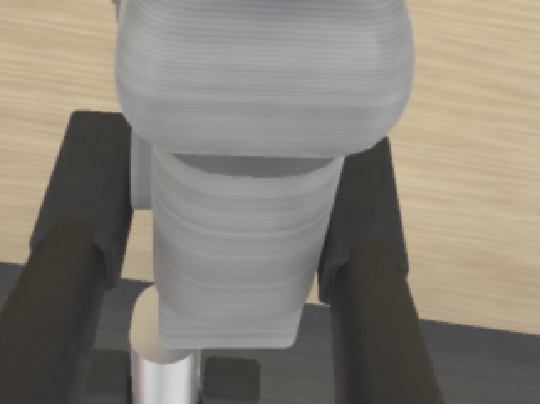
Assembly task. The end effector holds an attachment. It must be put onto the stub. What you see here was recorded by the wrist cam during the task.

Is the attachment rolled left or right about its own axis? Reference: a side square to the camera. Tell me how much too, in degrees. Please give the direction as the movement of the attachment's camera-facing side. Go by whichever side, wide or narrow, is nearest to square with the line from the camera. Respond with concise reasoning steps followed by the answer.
Across its leading end, its midline runs from (161, 279) to (288, 279)
Square to the camera, that would run from (161, 273) to (288, 285)
So it's rolled about 6° right
=> 6° right
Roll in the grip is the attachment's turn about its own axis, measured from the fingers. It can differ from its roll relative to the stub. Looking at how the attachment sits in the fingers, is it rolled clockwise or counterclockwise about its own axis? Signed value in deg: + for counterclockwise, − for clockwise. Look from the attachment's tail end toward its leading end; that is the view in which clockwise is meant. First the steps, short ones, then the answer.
Across its leading end, its midline runs from (161, 279) to (288, 279)
Square in the fingers, that would run from (161, 274) to (288, 283)
So it's rolled about 5° counterclockwise
=> 5
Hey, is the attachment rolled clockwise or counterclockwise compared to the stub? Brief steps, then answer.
Across its leading end, its midline runs from (161, 279) to (288, 279)
Matched to the stub, that would run from (161, 274) to (288, 283)
So it's rolled about 5° counterclockwise
=> counterclockwise
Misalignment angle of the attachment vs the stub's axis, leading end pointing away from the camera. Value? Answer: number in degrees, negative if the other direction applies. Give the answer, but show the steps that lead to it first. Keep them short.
If it were straight, the attachment would be seen about 37° from end-on
It's seen about 35° from end-on
Its tail end leans 37 - 35 = 2° toward the camera, so its leading end points away from the camera
=> 2
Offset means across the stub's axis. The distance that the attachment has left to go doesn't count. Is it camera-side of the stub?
Yes.
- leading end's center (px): (225, 279)
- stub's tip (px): (167, 321)
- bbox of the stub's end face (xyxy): [130, 282, 203, 364]
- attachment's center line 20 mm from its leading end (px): (234, 193)
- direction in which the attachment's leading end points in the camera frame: [-0.11, 0.71, 0.70]
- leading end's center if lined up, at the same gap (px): (167, 273)
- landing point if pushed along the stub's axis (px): (221, 326)
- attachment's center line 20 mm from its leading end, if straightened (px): (234, 190)
